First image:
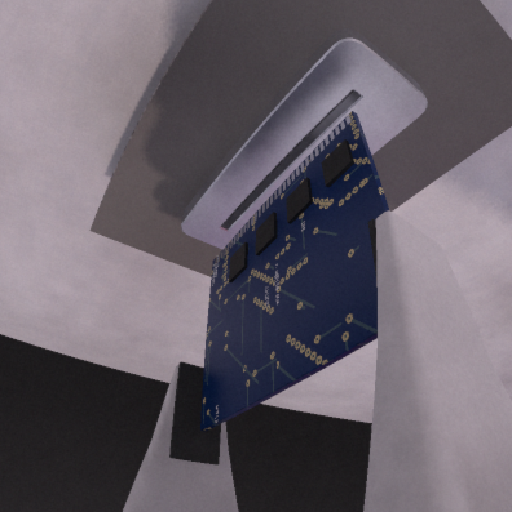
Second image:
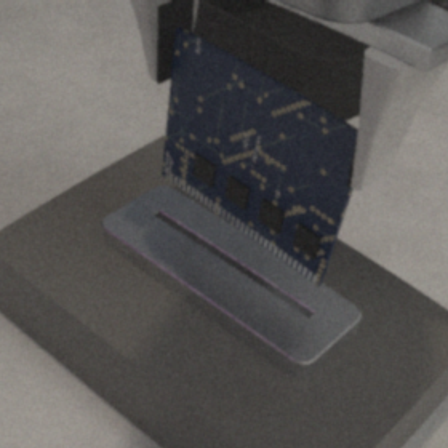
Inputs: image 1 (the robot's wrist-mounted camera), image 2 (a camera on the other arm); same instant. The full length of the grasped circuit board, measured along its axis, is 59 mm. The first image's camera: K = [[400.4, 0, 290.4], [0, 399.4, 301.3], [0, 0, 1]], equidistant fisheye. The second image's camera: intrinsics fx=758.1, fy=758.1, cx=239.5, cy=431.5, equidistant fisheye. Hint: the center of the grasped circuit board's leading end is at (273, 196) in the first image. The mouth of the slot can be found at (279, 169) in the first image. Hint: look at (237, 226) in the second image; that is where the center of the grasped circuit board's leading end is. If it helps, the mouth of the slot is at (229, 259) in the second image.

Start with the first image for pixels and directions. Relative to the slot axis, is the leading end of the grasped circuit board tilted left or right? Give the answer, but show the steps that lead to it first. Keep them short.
Leading end at (273, 196)
50 mm back along its center line: (276, 353)
If it were straight, that would be at (267, 360)
The difference has a component of 9.2 px right
At about 4.71 px/mm, that's 9.2 / 4.71 = 2.0 mm
Its tail end leans asin(2.0 / 50) = 2° that way, so its leading end points left
Answer: left
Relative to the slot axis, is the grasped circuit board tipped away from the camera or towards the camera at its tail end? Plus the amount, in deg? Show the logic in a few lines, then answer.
Leading end at (273, 196)
50 mm back along its center line: (276, 353)
If it were straight, that would be at (267, 360)
The difference has a component of 6.1 px towards the camera
At about 1.83 px/mm, that's 6.1 / 1.83 = 3.3 mm
Its tail end leans asin(3.3 / 50) = 4° that way, so its leading end points away from the camera
Answer: towards, 4°
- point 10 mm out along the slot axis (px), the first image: (279, 191)
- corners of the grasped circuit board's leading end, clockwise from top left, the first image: (348, 113), (353, 117), (219, 259), (214, 258)
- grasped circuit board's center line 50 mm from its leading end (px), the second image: (262, 101)
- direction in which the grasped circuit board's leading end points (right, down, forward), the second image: [-0.14, 0.51, 0.85]
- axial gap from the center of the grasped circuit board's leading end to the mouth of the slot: 13.6 mm
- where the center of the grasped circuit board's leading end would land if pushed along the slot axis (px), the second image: (234, 256)
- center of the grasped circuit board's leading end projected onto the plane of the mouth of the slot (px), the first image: (274, 166)
